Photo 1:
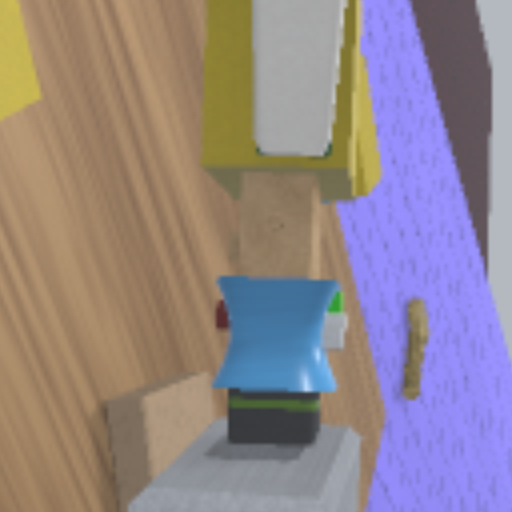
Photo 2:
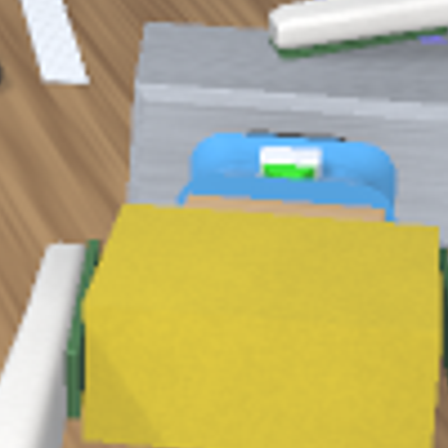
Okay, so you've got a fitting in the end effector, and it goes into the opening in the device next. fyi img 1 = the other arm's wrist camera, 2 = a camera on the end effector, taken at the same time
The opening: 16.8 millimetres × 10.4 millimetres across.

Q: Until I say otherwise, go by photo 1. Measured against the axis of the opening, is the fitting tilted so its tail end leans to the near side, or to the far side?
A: far side
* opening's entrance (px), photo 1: [258, 447]
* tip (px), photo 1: [274, 440]
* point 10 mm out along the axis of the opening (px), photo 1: [262, 361]
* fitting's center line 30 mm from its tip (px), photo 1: [285, 177]
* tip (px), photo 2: [295, 167]
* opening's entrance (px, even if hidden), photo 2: [292, 177]
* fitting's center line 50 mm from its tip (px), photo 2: [258, 380]
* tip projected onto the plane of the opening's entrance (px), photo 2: [295, 164]
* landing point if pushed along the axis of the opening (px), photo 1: [274, 448]

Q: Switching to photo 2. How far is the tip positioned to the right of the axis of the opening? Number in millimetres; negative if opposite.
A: +1
